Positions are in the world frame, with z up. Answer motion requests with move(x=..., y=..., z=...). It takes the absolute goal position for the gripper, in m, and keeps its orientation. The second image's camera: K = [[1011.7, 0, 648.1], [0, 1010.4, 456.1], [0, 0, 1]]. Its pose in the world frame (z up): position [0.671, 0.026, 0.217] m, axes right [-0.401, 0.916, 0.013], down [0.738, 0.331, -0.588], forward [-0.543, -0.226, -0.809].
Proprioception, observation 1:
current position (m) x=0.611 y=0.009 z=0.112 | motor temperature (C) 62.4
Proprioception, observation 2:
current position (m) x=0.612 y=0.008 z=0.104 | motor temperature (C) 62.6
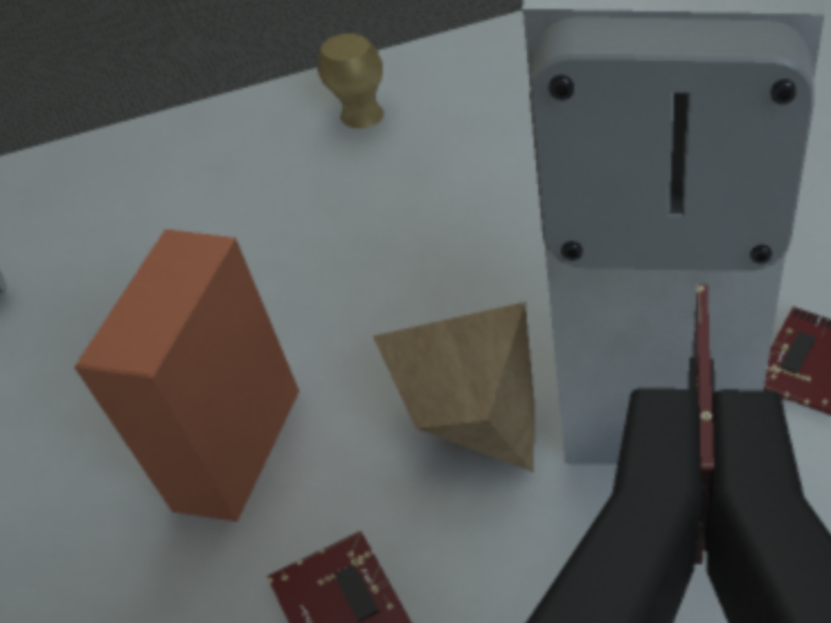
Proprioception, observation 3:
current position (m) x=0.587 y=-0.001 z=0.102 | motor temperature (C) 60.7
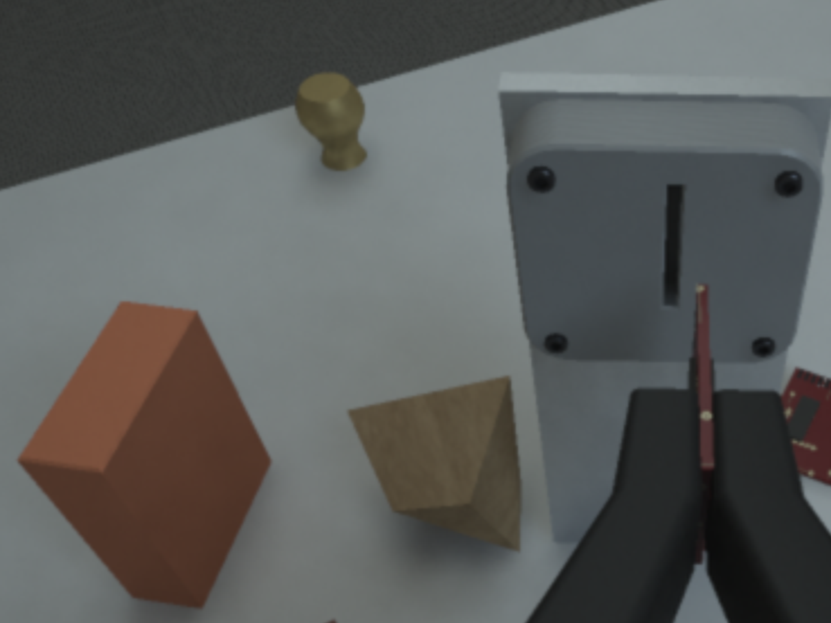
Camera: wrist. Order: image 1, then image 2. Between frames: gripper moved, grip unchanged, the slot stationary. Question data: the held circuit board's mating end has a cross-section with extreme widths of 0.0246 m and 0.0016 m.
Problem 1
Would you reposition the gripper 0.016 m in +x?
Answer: move(x=0.603, y=-0.001, z=0.102)
